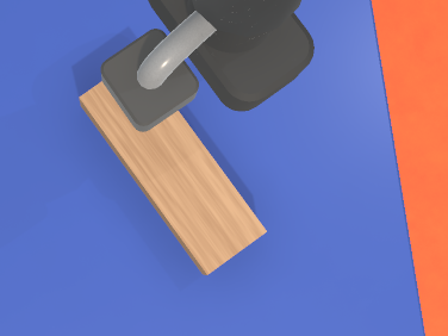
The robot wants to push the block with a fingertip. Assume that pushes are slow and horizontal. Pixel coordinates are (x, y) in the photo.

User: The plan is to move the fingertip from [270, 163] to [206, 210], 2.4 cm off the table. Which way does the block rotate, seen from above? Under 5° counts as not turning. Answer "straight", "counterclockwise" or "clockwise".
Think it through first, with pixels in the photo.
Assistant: In the photo, it goes mostly left.
The center of mass is at [170, 166].
The push's line passes below the center of mass.
Pushing left, below the center of mass, turns it clockwise.
Answer: clockwise
